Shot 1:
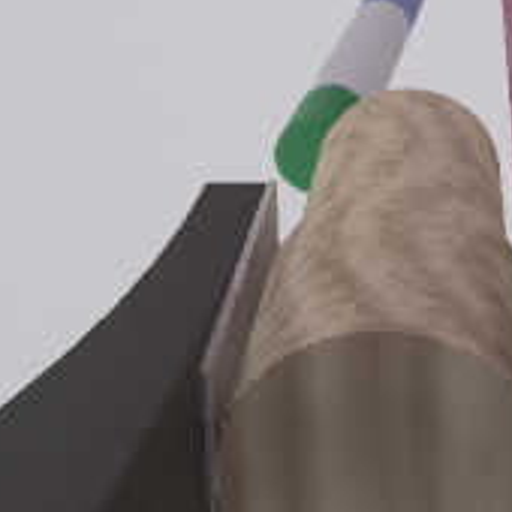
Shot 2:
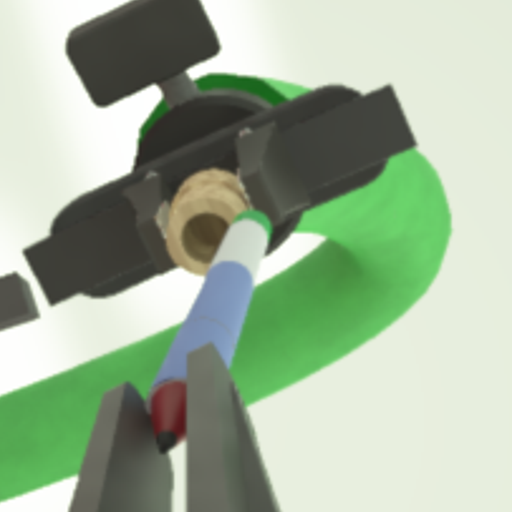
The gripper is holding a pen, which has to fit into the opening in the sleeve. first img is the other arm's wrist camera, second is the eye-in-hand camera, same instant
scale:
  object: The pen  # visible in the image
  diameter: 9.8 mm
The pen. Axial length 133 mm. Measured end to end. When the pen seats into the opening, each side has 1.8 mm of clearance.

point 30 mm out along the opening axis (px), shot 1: [416, 80]
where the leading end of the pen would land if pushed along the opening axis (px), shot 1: [305, 184]
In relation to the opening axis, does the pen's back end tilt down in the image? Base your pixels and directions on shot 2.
yes
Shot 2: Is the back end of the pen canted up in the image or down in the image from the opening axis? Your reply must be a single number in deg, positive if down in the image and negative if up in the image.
3
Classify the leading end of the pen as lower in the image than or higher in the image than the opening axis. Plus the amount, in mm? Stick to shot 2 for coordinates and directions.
higher, 3.9 mm
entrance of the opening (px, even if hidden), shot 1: [408, 173]
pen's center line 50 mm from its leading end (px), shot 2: [230, 280]
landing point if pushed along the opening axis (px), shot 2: [251, 223]
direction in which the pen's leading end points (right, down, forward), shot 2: [0.15, -0.39, 0.91]
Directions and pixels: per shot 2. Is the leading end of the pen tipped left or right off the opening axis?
right
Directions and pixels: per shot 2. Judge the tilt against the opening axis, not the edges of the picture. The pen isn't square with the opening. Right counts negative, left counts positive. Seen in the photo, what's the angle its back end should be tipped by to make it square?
-5°
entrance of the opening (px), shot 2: [206, 238]
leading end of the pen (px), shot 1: [312, 161]
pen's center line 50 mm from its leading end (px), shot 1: [377, 33]
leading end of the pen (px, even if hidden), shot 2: [251, 228]
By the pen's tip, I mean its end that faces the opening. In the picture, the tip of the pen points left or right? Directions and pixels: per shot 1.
left
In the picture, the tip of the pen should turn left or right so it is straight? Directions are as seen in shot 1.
right
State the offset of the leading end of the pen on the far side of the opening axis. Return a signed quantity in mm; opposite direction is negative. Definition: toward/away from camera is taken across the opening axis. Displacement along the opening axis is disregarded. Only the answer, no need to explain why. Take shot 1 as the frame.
3.5
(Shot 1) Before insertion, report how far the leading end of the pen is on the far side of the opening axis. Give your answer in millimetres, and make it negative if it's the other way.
3.5
